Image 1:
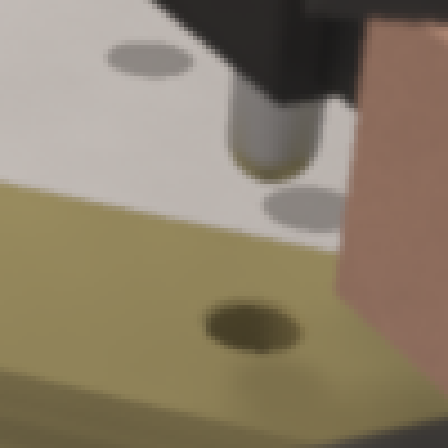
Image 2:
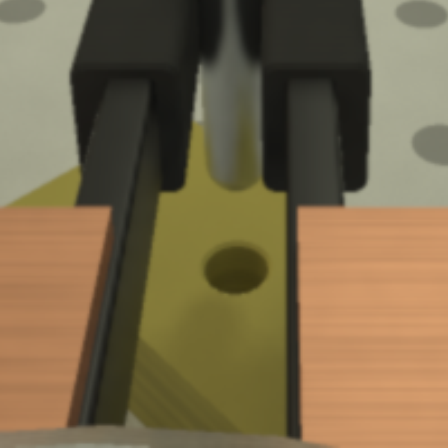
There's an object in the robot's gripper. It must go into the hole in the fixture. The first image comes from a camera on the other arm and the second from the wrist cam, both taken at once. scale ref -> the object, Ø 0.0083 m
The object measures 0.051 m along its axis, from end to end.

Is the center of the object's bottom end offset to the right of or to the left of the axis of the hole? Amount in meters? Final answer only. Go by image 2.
0.0004 m right
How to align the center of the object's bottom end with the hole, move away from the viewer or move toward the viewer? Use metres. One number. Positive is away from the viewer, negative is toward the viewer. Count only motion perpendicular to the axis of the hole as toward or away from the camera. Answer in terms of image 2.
-0.0007
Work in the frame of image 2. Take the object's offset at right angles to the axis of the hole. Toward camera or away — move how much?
0.7 mm toward the camera.
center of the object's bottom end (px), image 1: (269, 178)
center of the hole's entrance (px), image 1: (254, 324)
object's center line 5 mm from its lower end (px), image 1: (275, 125)
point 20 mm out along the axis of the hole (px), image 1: (276, 121)
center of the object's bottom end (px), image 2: (236, 183)
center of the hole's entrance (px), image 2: (236, 267)
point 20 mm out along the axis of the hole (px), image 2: (232, 152)
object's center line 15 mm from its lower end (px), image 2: (234, 91)
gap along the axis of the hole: 0.0142 m
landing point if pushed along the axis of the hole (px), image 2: (239, 262)
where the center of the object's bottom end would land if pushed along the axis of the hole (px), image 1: (254, 319)
